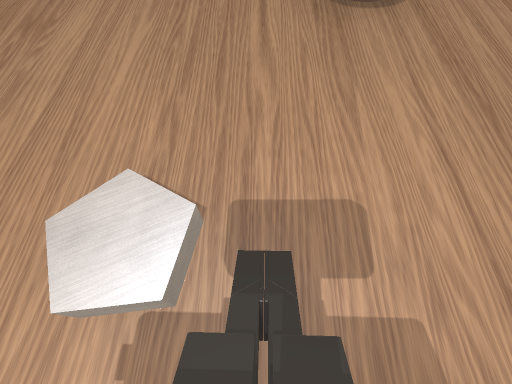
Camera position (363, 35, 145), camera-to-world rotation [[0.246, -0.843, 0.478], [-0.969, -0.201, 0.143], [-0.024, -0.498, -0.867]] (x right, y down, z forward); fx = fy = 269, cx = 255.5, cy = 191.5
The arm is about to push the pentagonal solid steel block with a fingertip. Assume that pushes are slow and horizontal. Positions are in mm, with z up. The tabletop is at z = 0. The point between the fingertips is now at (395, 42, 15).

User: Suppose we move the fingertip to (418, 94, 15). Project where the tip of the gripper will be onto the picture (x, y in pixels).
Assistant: (180, 204)

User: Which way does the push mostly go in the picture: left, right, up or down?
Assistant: left

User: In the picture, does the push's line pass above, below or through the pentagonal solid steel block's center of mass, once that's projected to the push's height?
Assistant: Above it

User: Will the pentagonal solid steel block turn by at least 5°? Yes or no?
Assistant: Yes

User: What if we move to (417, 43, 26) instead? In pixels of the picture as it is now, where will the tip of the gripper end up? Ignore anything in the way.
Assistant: (272, 217)
